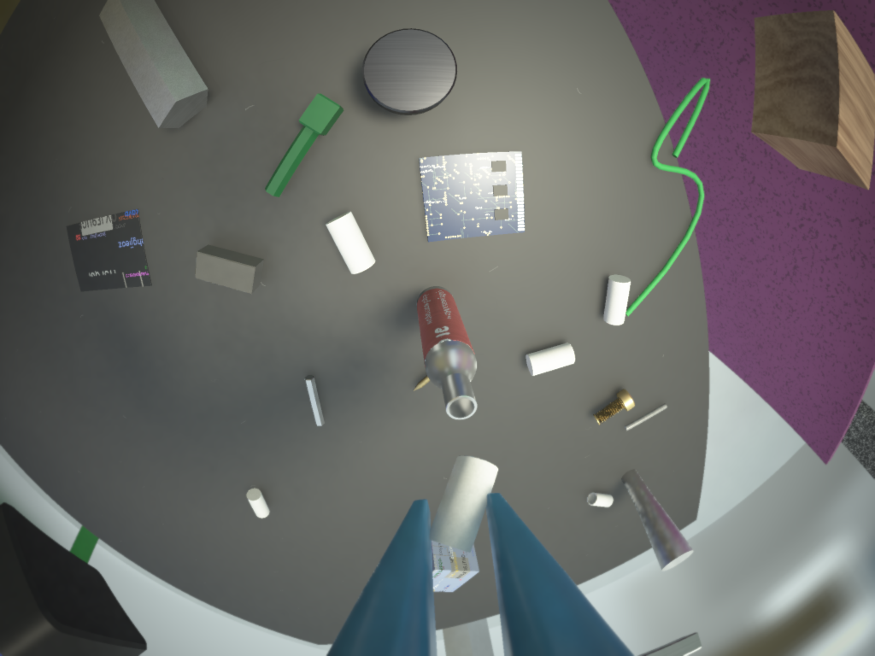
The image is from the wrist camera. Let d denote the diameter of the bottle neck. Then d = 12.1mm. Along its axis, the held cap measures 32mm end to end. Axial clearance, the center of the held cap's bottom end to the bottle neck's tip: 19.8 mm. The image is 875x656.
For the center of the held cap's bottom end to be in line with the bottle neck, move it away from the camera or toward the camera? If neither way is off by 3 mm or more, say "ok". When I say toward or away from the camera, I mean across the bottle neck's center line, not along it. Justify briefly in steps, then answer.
Leading end at (477, 463), bottle neck at (461, 408)
Gap along the axis ≈ 19.8 mm
Pushed straight on, it lands at (468, 426)
Its miss has a component of 18.7 px away from the camera
Scale that way ≈ 1.83 px/mm
Offset = 18.7 / 1.83 = 10.2 mm
Answer: toward

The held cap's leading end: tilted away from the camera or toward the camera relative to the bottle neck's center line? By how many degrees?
toward, 22 degrees
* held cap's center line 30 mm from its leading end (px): (449, 541)
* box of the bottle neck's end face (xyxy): [446, 396, 477, 420]
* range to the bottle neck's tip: 13.5 cm
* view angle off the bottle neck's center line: 42 degrees
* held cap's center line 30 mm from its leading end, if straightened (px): (495, 534)
